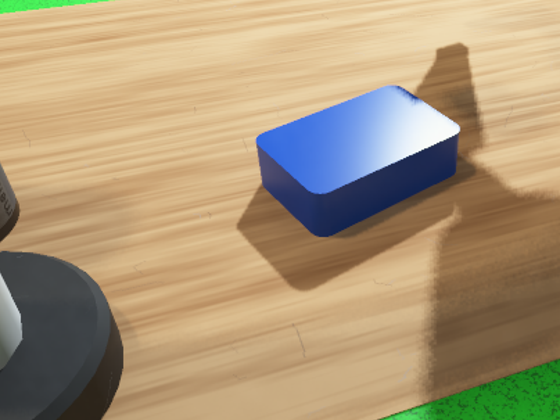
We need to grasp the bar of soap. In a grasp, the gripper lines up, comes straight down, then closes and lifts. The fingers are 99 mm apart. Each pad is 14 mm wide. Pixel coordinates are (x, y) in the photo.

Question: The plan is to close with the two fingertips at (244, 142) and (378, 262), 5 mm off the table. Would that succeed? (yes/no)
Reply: yes
